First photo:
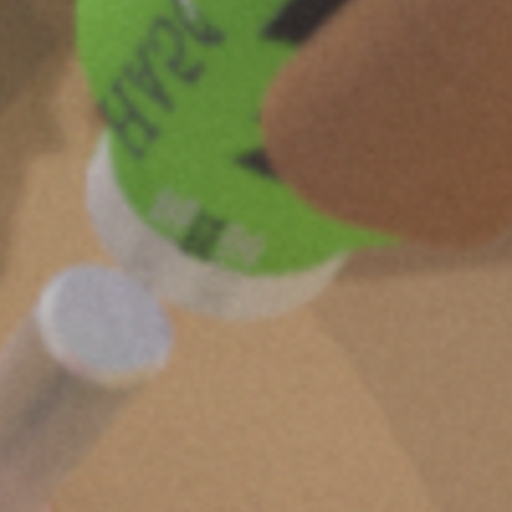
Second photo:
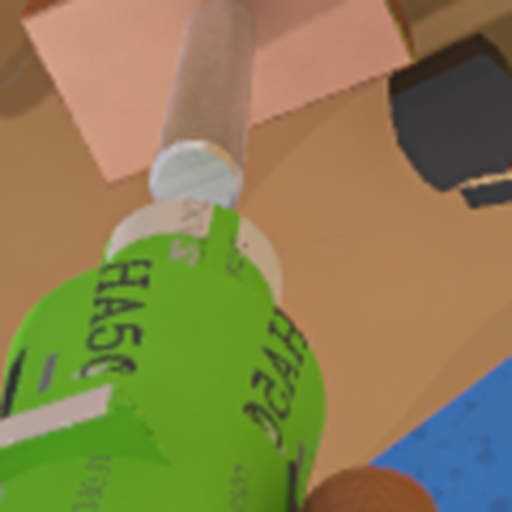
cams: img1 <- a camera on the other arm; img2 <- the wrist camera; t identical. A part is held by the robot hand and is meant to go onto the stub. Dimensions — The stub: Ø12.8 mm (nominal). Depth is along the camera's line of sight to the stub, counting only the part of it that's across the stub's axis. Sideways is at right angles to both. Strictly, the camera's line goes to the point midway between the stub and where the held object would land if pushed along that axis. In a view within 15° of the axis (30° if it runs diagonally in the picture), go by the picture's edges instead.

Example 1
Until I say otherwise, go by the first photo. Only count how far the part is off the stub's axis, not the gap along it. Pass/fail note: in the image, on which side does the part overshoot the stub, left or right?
Right
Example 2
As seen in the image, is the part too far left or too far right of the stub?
Too far right
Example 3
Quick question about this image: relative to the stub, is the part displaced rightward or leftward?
It's displaced rightward.
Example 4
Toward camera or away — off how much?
1 mm toward the camera.
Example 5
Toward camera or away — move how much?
1 mm away from the camera.
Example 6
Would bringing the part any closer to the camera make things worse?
Yes
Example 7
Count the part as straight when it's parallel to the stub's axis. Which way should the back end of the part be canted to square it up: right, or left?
It should be canted right.
